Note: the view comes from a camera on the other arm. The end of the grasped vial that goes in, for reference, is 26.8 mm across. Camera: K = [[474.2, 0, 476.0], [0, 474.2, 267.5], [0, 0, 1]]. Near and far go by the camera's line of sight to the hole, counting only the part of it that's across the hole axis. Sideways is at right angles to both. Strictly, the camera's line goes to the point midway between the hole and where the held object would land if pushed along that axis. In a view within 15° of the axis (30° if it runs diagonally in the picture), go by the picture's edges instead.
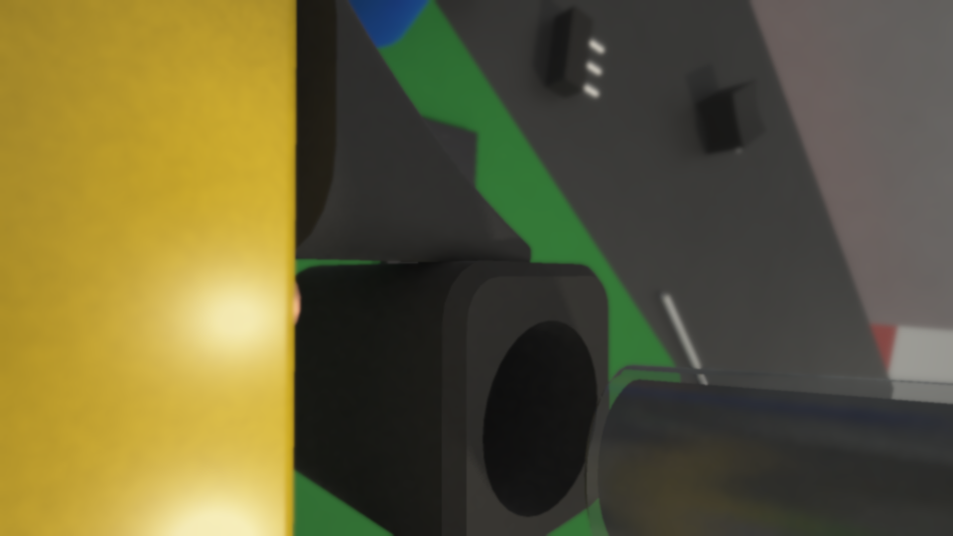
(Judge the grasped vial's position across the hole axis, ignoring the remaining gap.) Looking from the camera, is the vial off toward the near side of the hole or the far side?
Far side

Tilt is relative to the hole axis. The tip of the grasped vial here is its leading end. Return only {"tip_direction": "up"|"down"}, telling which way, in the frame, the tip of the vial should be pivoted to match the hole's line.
{"tip_direction": "up"}

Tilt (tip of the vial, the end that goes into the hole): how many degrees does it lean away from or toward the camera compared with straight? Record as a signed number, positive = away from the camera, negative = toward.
-2°

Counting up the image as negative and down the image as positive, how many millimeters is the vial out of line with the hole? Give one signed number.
+3 mm
